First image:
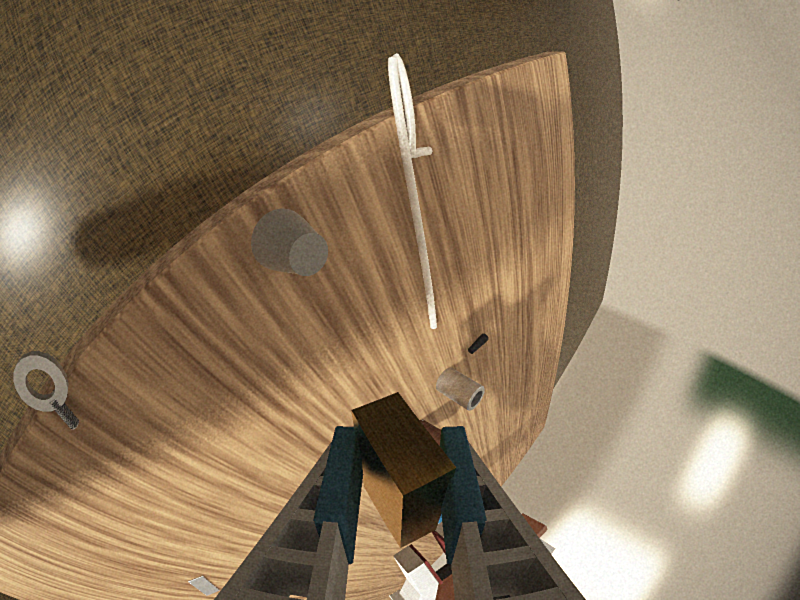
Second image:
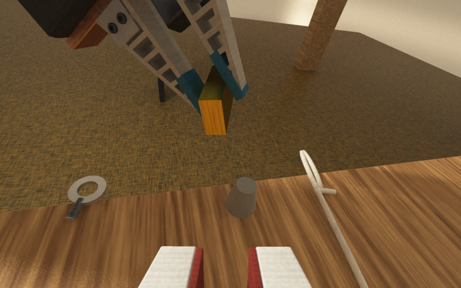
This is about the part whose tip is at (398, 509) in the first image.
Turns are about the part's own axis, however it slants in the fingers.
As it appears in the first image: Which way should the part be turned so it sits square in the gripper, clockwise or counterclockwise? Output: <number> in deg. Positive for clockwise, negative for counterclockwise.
29
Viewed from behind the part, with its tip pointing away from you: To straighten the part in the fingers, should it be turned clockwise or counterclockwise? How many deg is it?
clockwise, 29°
